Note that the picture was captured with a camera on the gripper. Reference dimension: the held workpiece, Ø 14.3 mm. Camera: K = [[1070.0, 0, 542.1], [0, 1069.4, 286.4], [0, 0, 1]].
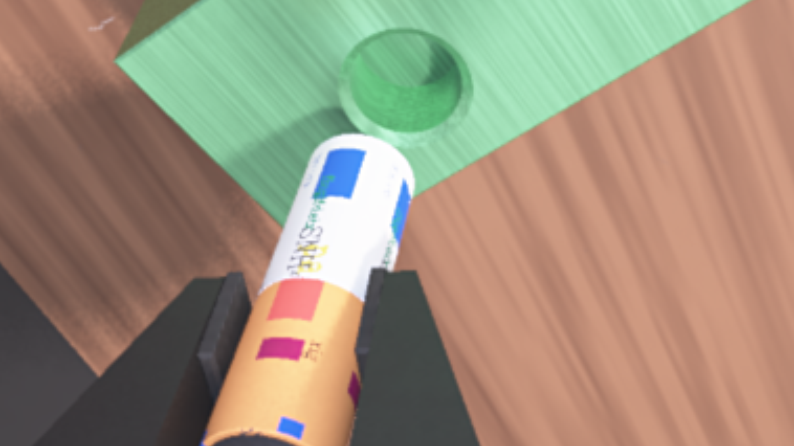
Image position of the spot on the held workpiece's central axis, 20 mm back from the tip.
(329, 276)
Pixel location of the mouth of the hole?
(405, 90)
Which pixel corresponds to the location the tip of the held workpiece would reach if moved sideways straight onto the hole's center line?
(403, 129)
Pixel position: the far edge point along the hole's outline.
(401, 138)
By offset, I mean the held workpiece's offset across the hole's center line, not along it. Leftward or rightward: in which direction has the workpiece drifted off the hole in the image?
Leftward
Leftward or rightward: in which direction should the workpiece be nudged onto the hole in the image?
Rightward
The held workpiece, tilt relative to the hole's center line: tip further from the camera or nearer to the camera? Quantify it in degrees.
5° nearer
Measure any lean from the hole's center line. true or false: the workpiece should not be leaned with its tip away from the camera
false
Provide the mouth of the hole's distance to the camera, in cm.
15.3 cm
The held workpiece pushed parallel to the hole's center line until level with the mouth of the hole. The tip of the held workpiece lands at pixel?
(366, 135)
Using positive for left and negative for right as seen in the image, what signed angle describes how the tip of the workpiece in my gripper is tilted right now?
-7°
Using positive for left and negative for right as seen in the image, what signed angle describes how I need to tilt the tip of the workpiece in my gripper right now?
7°
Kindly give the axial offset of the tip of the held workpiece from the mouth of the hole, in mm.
10.5
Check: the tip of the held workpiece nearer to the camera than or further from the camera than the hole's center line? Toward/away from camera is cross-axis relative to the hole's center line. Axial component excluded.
further
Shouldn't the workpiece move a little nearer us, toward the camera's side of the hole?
Yes
